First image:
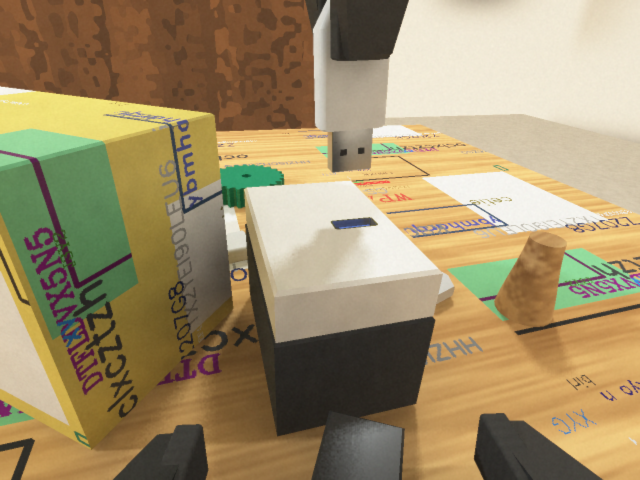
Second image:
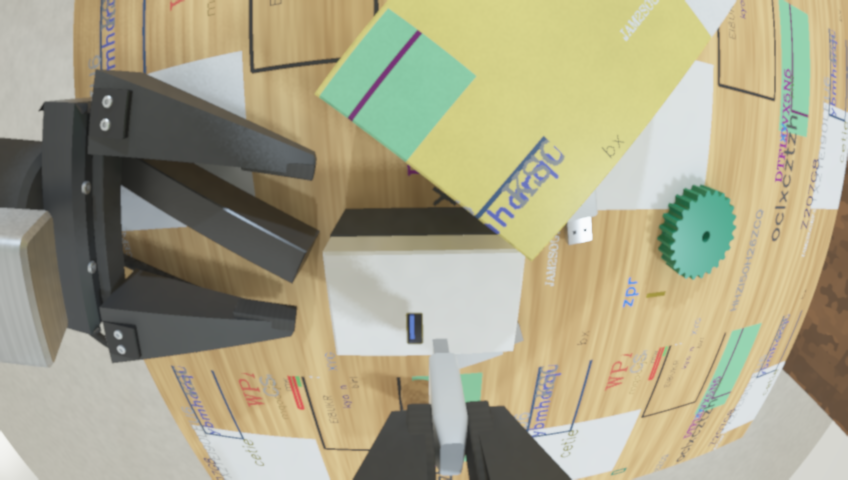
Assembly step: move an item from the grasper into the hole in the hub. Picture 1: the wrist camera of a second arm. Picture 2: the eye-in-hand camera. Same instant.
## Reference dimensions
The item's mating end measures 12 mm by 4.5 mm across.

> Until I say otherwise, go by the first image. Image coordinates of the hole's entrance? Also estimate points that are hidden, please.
[354, 223]
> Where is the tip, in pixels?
[349, 168]
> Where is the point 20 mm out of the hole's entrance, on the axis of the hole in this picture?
[359, 156]
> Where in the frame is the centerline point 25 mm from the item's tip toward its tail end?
[351, 76]
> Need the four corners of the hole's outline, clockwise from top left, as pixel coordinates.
[331, 221], [370, 217], [377, 225], [336, 229]
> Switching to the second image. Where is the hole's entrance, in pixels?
[414, 328]
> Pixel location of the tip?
[439, 354]
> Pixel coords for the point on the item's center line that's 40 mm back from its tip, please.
[451, 454]
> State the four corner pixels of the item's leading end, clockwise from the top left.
[432, 338], [447, 337], [446, 369], [432, 369]
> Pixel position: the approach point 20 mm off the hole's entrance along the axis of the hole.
[415, 366]
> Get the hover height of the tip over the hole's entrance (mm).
14.1 mm
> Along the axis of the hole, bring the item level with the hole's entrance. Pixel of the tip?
[437, 328]
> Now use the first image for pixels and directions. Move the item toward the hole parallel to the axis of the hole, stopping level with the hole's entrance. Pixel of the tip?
[346, 212]
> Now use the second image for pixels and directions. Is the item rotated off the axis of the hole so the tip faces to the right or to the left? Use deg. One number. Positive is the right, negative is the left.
0.0
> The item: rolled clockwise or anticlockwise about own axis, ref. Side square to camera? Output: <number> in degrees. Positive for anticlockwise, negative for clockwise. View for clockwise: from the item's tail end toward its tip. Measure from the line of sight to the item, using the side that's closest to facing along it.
-5.3
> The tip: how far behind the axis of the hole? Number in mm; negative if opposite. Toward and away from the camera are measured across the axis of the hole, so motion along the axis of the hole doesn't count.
0.5
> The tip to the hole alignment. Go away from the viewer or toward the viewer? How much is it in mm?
Toward, 0.5 mm
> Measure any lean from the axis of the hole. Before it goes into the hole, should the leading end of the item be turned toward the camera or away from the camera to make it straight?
toward
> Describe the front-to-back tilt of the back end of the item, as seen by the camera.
Leaning toward the camera
